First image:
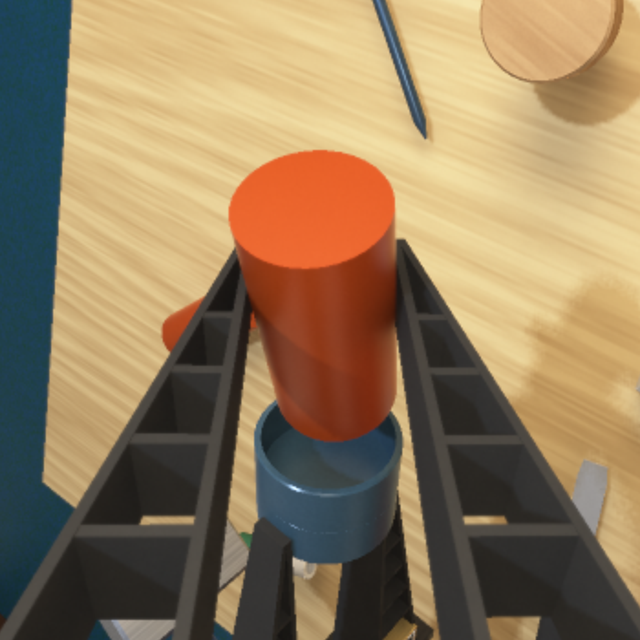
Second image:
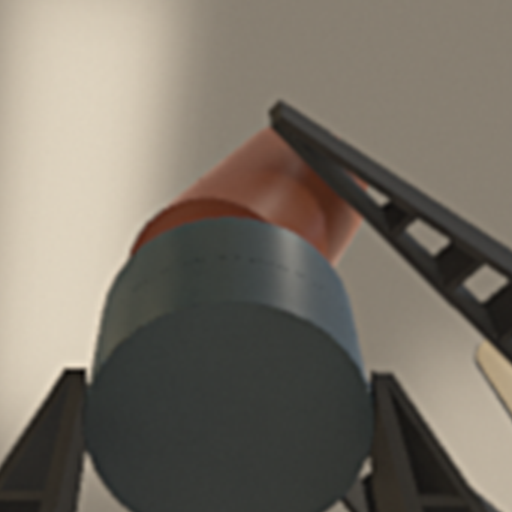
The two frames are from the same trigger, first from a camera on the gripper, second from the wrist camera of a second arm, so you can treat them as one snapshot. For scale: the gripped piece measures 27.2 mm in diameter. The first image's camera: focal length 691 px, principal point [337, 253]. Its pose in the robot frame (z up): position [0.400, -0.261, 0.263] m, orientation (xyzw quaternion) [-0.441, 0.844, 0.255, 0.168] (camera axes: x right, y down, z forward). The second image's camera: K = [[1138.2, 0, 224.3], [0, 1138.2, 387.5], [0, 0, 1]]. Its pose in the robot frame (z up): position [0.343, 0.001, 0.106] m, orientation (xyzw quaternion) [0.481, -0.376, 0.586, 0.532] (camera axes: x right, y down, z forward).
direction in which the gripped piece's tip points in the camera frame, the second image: [-0.27, 0.40, -0.88]
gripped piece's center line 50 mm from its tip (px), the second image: [288, 202]
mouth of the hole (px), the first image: [328, 433]
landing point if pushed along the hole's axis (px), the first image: [334, 429]
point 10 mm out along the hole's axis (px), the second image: [226, 300]
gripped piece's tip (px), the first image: [336, 385]
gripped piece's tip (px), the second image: [212, 288]

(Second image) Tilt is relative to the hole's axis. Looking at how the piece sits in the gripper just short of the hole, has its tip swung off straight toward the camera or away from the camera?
Its tip has swung 7.2° toward the camera.

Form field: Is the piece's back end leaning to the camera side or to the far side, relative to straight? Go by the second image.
The back end leans 7.2° to the far side.
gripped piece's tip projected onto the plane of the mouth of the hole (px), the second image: [212, 333]
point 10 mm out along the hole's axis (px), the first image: [329, 402]

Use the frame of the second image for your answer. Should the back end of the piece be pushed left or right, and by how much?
Left, 16.2°

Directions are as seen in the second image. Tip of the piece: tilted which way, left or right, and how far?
16.2° to the left
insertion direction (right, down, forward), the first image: [-0.03, 0.85, 0.53]
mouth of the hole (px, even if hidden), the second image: [227, 333]
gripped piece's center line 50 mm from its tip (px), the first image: [315, 232]

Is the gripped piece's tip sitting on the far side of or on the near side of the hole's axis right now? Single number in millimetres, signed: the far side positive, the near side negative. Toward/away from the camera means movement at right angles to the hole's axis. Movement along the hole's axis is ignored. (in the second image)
0
